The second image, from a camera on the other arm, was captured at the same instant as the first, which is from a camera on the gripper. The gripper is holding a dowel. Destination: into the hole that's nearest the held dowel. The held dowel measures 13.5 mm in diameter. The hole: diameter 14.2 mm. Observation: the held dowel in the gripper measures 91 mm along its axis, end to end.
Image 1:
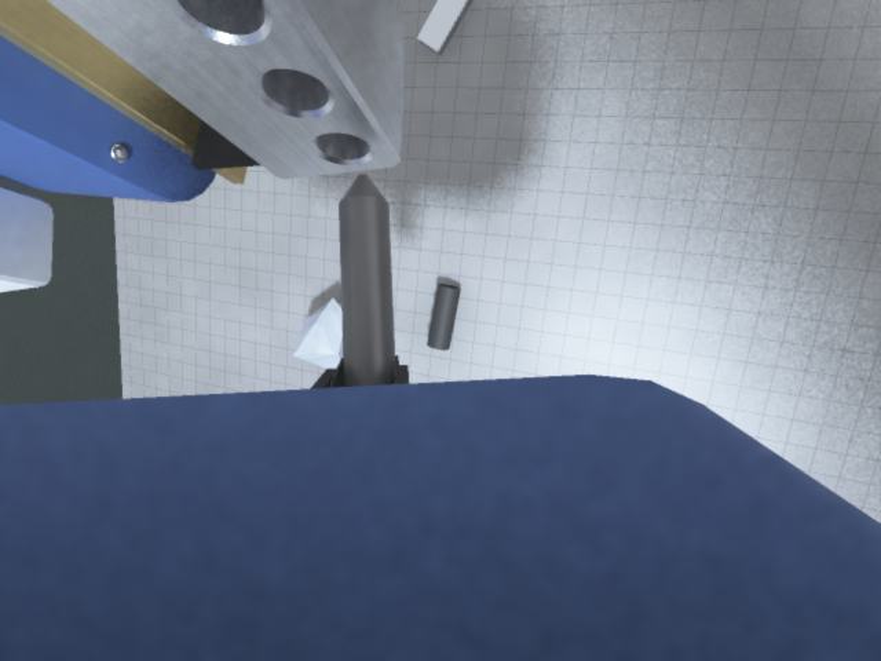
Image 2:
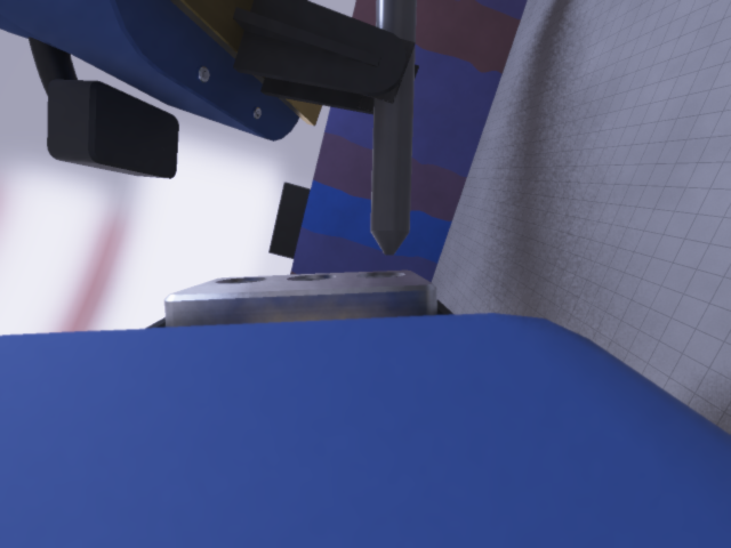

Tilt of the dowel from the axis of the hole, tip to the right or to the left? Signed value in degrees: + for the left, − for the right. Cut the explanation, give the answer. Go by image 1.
4
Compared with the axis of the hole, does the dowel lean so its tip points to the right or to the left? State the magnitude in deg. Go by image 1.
4 degrees left
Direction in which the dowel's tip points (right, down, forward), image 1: [-0.05, -0.99, 0.09]
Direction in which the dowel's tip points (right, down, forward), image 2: [-0.03, 1.00, 0.03]
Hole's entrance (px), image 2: [380, 274]
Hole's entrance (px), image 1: [343, 150]
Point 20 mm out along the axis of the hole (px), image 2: [378, 214]
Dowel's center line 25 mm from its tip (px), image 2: [391, 182]
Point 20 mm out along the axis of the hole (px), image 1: [339, 221]
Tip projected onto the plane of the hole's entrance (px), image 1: [363, 155]
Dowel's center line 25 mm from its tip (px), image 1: [366, 266]
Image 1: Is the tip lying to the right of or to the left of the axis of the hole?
Right
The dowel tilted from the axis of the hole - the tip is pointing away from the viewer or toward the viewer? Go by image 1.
Toward
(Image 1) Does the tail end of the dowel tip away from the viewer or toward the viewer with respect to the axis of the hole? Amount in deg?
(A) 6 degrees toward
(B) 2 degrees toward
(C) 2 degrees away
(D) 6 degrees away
C
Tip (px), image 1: [363, 176]
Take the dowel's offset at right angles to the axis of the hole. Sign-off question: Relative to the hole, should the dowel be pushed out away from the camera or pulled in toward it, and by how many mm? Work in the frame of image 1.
In toward the camera, 1.3 mm
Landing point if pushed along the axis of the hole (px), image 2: [389, 272]
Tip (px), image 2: [389, 255]
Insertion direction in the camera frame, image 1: [0.01, -0.99, 0.14]
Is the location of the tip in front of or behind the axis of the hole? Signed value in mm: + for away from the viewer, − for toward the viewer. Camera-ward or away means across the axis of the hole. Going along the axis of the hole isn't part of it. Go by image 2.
4.8
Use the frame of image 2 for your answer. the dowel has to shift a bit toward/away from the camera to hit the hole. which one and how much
toward, 4.8 mm
